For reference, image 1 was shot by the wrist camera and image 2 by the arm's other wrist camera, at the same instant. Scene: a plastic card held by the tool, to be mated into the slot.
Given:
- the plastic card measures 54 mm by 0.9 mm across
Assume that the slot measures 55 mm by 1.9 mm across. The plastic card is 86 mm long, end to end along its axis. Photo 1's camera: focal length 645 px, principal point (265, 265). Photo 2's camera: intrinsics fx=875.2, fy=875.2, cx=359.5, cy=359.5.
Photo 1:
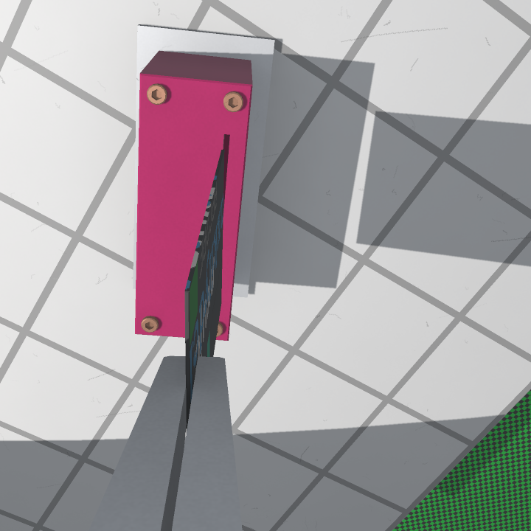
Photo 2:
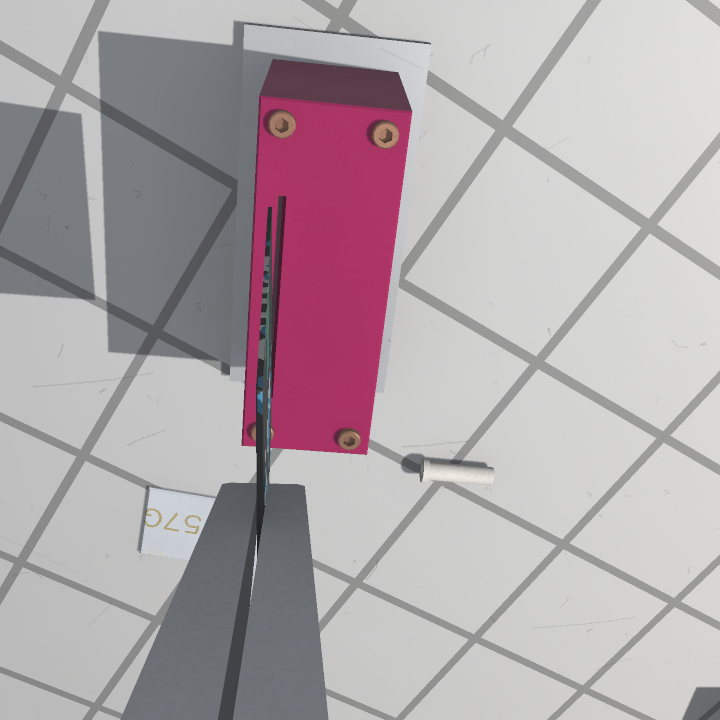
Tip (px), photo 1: (221, 230)
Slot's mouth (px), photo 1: (220, 215)
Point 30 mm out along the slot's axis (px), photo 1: (217, 252)
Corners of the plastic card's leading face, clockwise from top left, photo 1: (221, 153), (224, 153), (221, 299), (218, 299)
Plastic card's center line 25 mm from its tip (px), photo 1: (214, 267)
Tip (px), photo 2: (269, 317)
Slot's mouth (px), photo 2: (275, 302)
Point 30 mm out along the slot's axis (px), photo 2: (267, 359)
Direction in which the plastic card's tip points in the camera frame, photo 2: [-0.07, -0.45, 0.89]
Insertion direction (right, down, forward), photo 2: [-0.03, -0.47, 0.88]
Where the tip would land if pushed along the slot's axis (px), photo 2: (272, 298)
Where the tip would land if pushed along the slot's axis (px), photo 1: (222, 218)

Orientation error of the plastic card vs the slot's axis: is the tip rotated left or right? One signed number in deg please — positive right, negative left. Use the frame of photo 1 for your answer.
3

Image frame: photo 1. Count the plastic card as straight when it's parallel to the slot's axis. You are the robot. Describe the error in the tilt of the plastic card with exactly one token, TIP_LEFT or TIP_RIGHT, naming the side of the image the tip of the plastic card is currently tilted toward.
TIP_RIGHT

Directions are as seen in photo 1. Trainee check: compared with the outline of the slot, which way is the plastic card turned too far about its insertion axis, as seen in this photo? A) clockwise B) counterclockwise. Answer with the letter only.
B

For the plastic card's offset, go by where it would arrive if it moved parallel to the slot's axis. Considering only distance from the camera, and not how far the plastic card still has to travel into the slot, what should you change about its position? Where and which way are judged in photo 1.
Move it closer to the camera

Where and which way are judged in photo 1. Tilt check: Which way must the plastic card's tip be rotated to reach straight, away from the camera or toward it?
The tip must be rotated 2° away from the camera.

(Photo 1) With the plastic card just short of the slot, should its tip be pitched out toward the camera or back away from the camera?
Back away from the camera

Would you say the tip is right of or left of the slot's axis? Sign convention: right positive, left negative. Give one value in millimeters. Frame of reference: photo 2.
-0.8

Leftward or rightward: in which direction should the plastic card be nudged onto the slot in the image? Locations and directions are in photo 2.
Rightward

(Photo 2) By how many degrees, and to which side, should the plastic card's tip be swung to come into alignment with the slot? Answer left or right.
2 degrees, right
